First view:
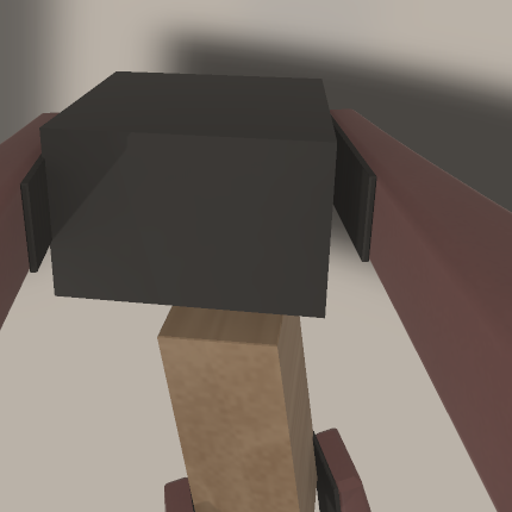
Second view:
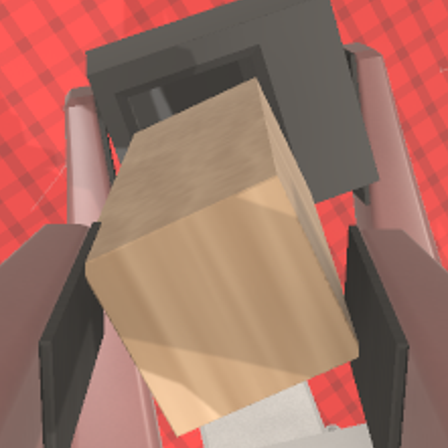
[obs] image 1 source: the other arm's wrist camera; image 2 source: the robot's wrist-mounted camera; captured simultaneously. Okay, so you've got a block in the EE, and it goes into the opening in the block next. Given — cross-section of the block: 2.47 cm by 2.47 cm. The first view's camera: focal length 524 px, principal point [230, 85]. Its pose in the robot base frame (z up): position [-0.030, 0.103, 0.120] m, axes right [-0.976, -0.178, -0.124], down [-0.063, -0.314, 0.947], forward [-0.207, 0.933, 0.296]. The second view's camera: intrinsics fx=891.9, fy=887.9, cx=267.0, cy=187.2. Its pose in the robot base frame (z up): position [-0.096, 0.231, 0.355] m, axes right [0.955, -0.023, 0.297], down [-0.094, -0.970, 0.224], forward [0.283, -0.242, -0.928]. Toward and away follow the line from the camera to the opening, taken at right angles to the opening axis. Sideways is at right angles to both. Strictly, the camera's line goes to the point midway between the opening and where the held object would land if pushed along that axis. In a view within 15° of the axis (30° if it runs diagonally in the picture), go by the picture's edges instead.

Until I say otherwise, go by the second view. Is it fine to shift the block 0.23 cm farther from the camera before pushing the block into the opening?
Not yet. That move goes the wrong way. Tilt the block's back end 7° right and 5° farther from the camera, pivoting on its tip. Twist it 8° clockwise, as seen from its back end. Shift the block 0.23 cm closer to the camera. Then guide it straight in.

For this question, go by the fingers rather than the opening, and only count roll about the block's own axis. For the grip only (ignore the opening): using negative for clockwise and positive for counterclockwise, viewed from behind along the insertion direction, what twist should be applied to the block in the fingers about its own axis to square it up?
-27°

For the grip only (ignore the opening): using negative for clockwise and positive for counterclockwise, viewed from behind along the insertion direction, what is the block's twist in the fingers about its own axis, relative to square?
27°
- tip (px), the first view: [230, 297]
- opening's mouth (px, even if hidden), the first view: [232, 245]
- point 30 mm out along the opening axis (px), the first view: [230, 360]
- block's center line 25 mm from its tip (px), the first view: [244, 386]
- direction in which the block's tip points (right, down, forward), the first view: [-0.13, -0.95, -0.30]
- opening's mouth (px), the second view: [211, 138]
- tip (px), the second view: [223, 163]
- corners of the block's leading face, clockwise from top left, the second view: [134, 133], [255, 76], [310, 193], [193, 246]
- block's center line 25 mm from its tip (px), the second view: [224, 203]
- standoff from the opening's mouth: 1.14 cm
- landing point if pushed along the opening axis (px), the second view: [215, 149]
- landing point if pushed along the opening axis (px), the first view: [230, 251]

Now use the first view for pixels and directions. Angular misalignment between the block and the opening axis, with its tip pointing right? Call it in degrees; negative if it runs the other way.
-8

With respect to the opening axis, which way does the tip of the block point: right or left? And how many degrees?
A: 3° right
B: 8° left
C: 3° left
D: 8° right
B
